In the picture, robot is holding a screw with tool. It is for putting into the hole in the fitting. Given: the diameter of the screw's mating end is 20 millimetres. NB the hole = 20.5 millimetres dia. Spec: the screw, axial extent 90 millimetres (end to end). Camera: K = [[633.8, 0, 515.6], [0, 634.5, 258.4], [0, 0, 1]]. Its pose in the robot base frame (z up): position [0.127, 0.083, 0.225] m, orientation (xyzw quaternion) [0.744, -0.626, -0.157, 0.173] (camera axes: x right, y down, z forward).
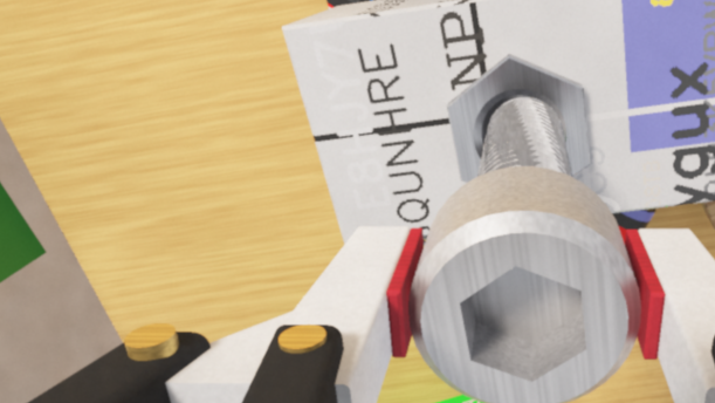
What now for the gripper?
Move the screw 1.3 mm left and 1.3 mm away from the camera. Then push it straight in.
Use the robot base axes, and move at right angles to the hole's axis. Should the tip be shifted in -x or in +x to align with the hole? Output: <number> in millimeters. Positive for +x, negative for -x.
-1.5
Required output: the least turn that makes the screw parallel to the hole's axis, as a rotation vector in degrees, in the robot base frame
[0, 0, 0]
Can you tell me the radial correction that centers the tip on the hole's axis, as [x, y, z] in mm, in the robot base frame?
[-1.5, 1.1, 0.0]
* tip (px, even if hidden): (524, 134)
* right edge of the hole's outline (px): (558, 137)
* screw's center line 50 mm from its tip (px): (524, 208)
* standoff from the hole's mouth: 2.6 mm
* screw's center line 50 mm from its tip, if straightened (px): (523, 208)
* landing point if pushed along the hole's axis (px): (524, 131)
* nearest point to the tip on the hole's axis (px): (519, 138)
